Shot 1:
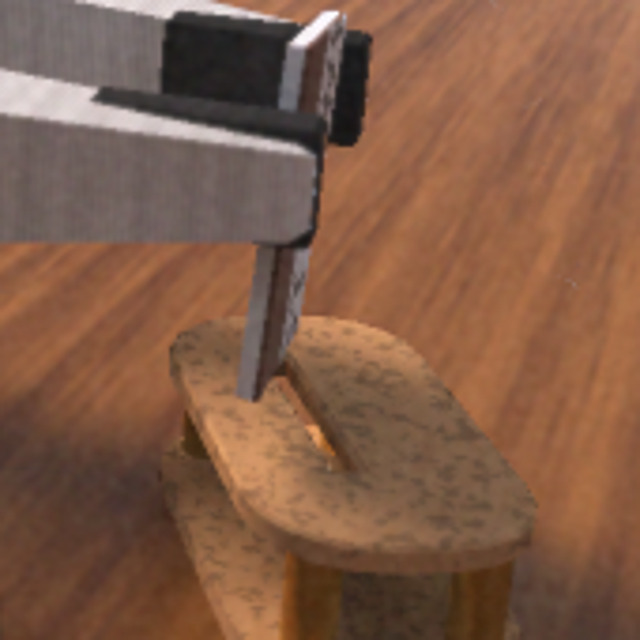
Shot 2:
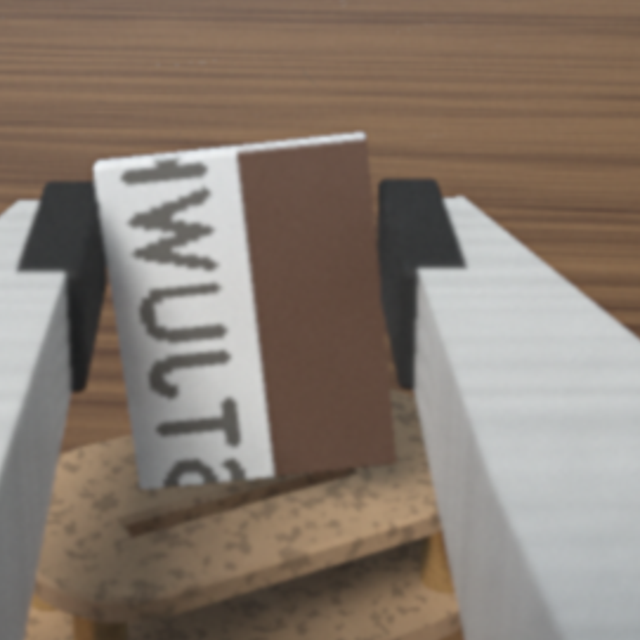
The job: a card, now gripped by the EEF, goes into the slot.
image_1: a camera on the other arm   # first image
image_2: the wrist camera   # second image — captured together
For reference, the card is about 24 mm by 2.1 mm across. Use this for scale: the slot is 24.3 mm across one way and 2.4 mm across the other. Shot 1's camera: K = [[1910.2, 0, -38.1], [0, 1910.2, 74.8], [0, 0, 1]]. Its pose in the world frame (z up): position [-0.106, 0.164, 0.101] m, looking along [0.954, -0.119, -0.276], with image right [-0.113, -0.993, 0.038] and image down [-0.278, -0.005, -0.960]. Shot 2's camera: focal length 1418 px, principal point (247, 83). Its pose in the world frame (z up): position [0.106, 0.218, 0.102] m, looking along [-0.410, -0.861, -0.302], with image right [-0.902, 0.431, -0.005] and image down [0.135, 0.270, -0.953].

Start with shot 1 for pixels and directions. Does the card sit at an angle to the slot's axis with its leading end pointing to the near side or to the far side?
Near side
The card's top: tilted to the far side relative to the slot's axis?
Yes
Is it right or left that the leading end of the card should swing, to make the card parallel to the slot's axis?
Right
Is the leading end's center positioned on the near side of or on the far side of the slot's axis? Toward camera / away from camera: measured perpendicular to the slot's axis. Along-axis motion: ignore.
Near side
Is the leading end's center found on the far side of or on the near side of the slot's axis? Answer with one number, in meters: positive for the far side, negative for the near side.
-0.0017
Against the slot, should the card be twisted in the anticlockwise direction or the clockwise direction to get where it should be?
anticlockwise
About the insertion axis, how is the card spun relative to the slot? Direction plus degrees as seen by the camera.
CW 25°
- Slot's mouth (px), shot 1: (310, 408)
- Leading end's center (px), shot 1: (268, 362)
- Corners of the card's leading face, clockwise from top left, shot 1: (277, 325), (298, 329), (258, 404), (234, 399)
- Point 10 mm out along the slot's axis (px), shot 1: (319, 311)
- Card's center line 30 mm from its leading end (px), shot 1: (316, 48)
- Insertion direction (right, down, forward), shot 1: [-0.04, 0.96, 0.28]
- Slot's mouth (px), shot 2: (245, 494)
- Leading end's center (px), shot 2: (268, 472)
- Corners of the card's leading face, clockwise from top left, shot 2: (142, 479), (394, 453), (397, 465), (140, 491)
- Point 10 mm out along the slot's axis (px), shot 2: (244, 403)
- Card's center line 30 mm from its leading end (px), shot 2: (232, 170)
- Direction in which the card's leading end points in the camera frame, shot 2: [0.11, 0.96, 0.26]
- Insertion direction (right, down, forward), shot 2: [0.01, 0.95, 0.30]
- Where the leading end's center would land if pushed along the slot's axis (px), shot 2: (268, 518)
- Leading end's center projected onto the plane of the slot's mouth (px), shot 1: (264, 410)
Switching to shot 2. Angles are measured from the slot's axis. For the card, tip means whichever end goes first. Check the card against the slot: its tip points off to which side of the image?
Right
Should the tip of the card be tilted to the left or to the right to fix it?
The tip should be tilted to the left.
